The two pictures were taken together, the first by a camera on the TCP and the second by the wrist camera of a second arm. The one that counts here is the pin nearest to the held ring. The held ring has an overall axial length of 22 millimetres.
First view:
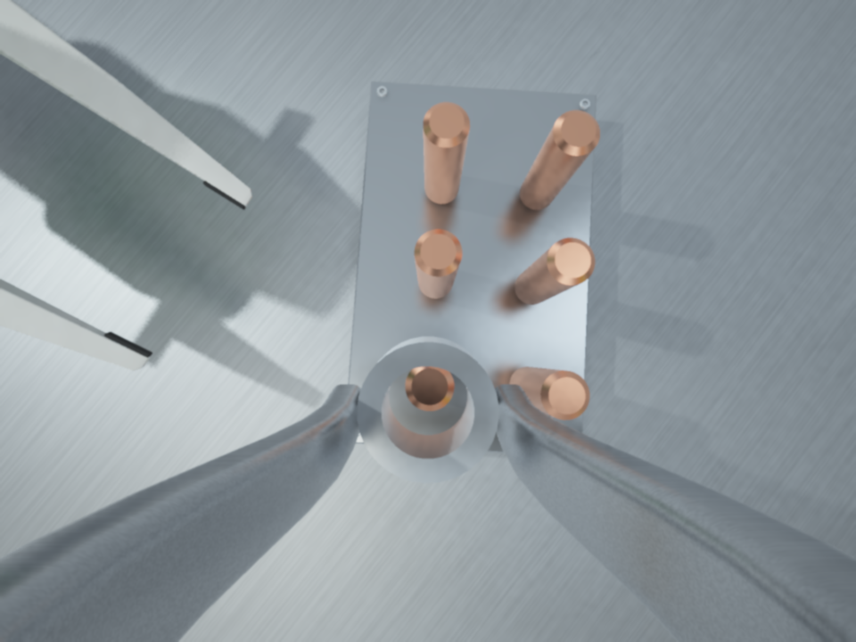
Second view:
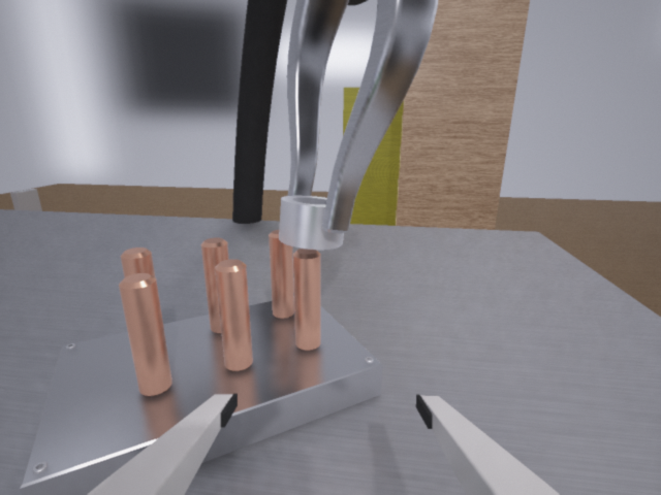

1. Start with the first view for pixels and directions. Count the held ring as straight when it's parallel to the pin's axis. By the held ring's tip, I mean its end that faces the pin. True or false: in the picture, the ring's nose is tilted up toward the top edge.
True
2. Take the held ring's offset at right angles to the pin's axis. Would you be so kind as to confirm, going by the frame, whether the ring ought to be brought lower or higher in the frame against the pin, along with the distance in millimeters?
Higher, 2.4 mm
